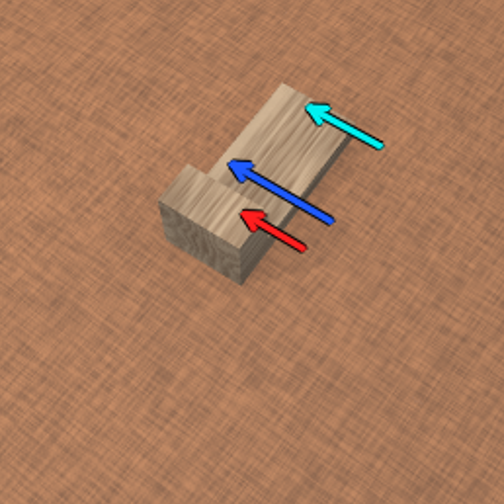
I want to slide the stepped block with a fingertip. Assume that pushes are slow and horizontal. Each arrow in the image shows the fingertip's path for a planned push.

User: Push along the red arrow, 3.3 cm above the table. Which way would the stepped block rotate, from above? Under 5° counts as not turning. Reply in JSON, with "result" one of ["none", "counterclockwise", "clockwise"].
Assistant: {"result": "clockwise"}

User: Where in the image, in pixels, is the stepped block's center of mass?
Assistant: (247, 192)

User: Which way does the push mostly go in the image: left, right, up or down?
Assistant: left

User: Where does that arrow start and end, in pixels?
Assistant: From (302, 248) to (244, 213)
